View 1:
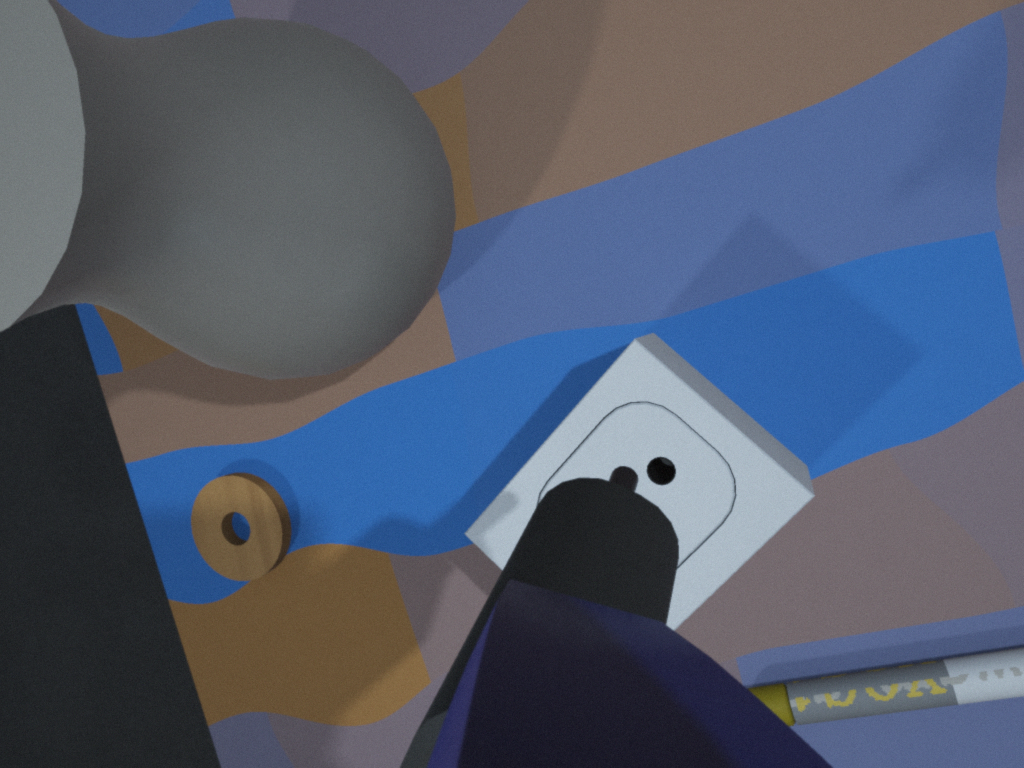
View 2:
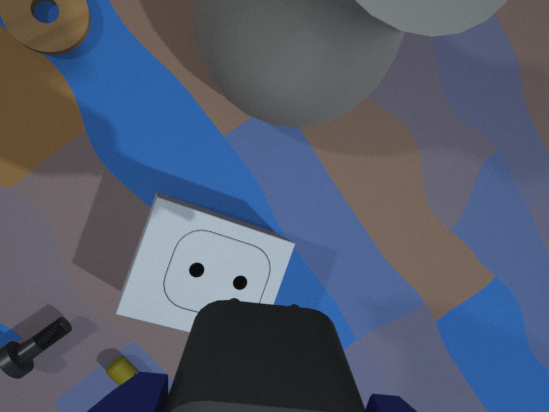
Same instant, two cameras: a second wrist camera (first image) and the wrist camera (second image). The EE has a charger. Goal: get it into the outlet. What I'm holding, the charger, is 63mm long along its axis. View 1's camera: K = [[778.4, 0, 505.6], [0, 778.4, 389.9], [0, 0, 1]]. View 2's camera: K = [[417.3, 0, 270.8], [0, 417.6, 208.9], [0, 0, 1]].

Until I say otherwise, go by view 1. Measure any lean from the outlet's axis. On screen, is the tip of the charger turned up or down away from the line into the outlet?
up

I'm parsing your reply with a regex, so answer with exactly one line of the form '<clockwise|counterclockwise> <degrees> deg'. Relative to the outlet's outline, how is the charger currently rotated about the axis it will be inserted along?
counterclockwise 14 deg

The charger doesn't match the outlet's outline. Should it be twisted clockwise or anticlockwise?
clockwise

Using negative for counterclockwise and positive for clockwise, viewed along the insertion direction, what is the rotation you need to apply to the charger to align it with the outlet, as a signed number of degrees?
+14°

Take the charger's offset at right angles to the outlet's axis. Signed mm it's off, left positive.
-1.8 mm

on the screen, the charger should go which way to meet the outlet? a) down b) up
a

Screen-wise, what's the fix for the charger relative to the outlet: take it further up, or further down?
Take it further down on the screen.

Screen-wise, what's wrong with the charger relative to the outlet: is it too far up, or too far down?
It's too far up on the screen.
